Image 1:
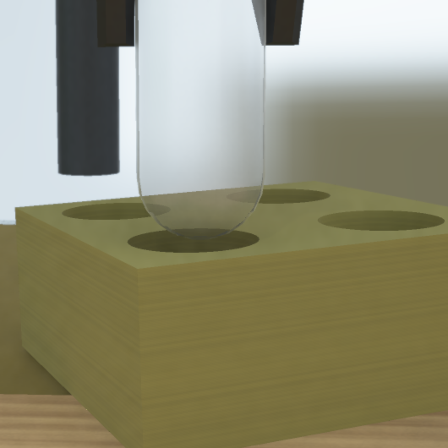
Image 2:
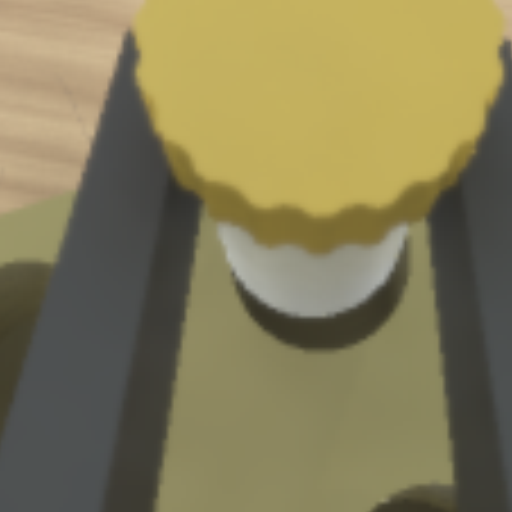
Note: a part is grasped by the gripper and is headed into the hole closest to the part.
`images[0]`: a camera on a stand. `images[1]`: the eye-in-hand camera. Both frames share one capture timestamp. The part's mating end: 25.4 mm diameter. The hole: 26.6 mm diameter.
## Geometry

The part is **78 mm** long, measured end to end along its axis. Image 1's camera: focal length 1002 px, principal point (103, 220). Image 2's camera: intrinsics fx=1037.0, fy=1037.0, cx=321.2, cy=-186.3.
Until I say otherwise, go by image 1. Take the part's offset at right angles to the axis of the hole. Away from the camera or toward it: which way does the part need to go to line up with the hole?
away
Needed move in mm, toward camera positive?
-1.7 mm
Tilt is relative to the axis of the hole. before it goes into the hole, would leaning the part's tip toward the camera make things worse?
yes
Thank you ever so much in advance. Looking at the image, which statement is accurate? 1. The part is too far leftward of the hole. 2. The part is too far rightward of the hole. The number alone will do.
2
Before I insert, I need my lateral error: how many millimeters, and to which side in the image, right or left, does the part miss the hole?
1.5 mm, right
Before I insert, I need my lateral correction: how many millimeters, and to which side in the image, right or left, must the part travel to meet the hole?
1.5 mm, left
